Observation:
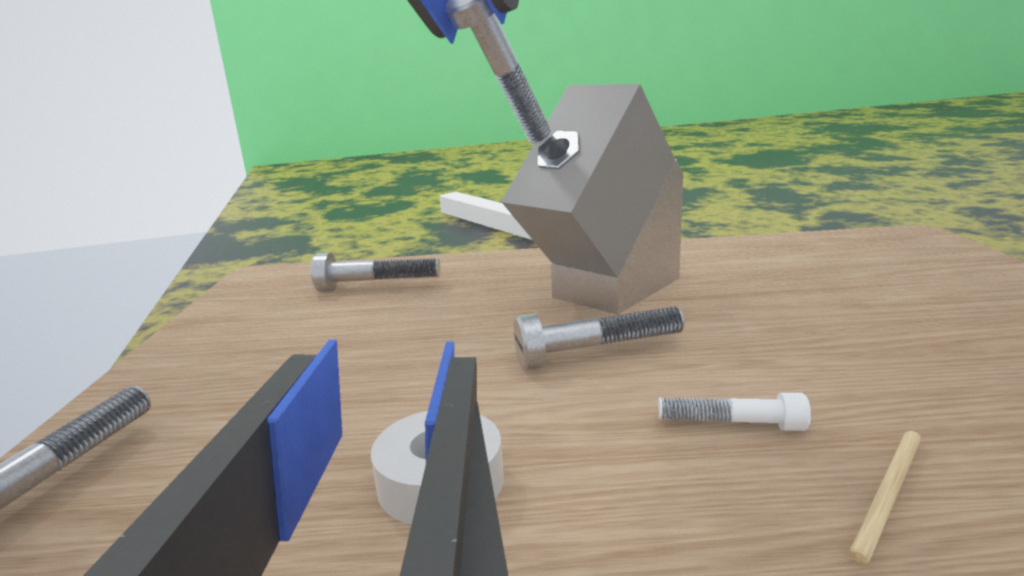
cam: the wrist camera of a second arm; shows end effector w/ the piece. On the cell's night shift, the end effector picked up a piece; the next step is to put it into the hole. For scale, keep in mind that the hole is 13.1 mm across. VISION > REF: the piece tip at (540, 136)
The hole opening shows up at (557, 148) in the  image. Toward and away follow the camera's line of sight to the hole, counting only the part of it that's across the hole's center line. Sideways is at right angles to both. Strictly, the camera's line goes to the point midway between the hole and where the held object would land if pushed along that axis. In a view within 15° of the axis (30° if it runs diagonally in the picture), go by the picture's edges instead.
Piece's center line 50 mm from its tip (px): (493, 42)
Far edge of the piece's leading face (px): (537, 131)
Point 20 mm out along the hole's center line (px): (537, 118)
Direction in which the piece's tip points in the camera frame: [0.43, 0.64, 0.64]
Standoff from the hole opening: 2.5 mm
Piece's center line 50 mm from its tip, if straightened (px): (485, 55)
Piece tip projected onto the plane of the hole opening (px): (543, 140)
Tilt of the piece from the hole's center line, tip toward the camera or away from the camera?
Toward
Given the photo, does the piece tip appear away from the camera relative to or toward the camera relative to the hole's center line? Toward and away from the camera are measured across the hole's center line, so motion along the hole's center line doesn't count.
Away
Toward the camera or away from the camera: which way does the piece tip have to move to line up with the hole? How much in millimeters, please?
Toward, 11.4 mm
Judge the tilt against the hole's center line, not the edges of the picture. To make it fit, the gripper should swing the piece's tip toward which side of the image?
Right
